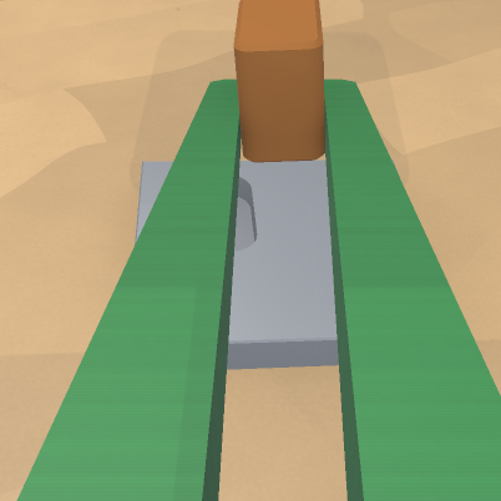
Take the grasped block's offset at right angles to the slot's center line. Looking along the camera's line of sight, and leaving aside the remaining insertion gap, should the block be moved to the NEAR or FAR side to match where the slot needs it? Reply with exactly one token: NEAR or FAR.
FAR

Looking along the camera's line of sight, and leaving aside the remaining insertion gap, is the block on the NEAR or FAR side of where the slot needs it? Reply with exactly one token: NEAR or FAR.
NEAR

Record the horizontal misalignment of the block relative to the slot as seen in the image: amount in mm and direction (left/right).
13.3 mm right

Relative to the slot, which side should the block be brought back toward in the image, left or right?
Left

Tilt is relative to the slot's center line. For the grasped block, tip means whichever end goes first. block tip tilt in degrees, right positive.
6

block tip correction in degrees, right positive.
-6

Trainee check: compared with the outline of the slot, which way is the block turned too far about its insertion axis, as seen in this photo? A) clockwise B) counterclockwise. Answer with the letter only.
A

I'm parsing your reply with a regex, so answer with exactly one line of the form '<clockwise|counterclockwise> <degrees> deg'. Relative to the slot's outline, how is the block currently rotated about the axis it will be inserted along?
clockwise 6 deg
